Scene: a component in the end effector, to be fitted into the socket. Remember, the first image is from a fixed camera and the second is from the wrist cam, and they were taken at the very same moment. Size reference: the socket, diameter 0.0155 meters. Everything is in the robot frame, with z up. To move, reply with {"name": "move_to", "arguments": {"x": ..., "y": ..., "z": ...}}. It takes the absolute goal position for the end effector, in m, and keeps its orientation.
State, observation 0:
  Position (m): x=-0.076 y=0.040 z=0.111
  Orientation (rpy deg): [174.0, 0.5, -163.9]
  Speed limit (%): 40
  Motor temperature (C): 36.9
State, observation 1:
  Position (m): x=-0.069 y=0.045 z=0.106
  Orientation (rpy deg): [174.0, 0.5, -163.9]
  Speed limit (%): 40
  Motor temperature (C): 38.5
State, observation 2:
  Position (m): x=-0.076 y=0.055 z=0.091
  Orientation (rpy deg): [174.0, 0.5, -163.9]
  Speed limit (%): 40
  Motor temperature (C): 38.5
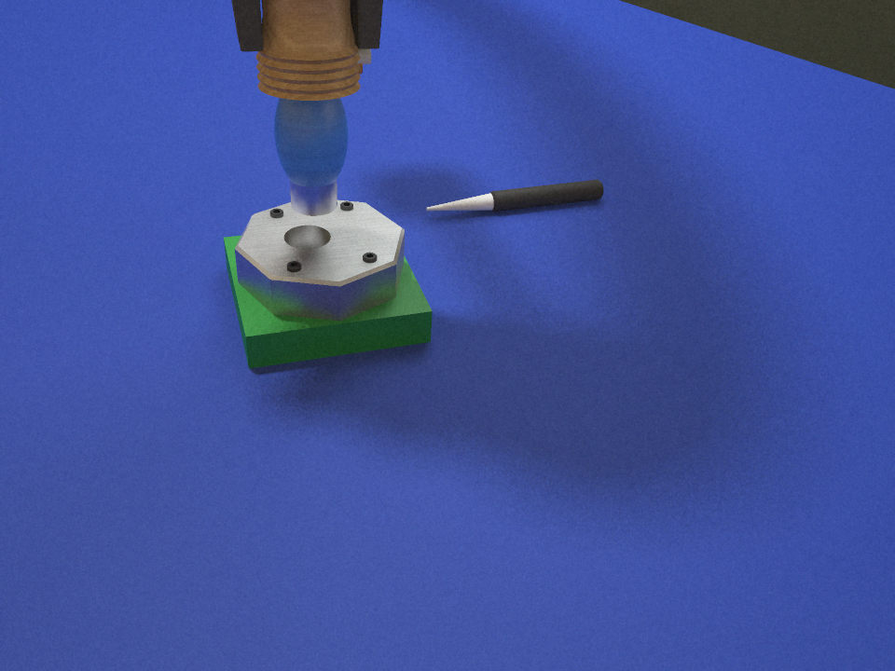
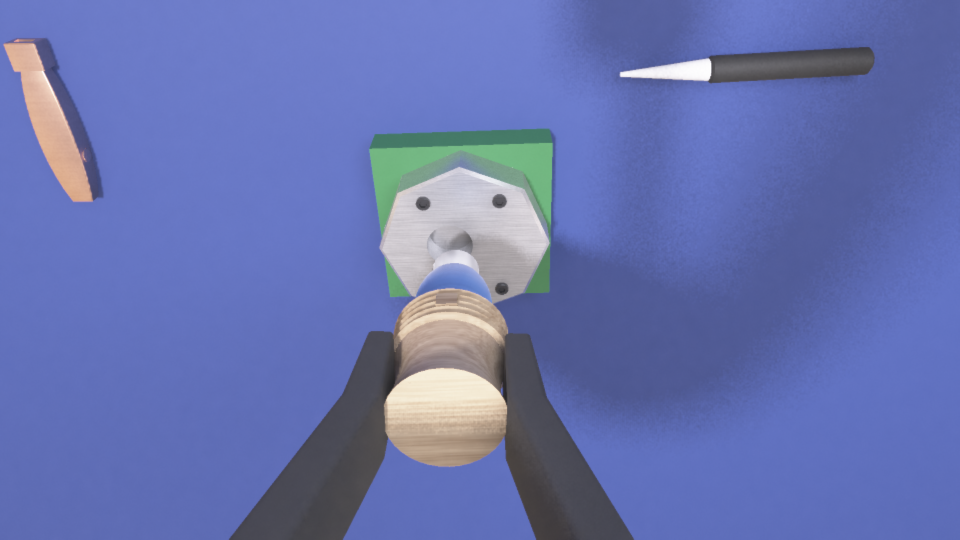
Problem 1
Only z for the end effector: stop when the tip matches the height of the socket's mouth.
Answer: {"name": "move_to", "arguments": {"x": -0.076, "y": 0.055, "z": 0.079}}
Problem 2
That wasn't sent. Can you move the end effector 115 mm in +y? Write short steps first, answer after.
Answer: Now at x=-0.076 y=0.055 z=0.091
Move by x=0.000 y=0.115 z=0.000
x: -0.076 + 0.000 = -0.076
y: 0.055 + 0.115 = 0.170
z: 0.091 + 0.000 = 0.091
Answer: {"name": "move_to", "arguments": {"x": -0.076, "y": 0.170, "z": 0.091}}
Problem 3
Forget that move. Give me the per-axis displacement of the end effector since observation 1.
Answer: x=-0.007 y=0.010 z=-0.015
